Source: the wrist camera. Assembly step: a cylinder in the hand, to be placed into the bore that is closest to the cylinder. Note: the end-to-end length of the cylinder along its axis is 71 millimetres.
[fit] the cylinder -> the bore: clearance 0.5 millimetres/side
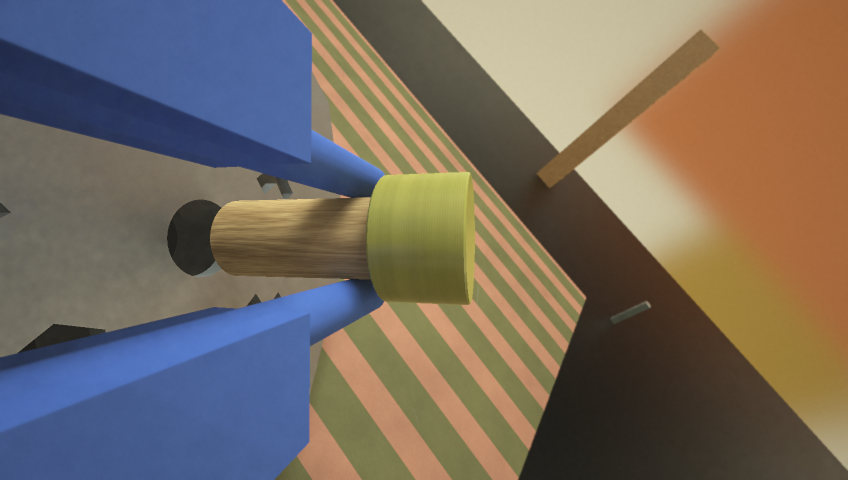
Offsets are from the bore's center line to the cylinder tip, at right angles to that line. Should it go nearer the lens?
Yes

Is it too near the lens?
No
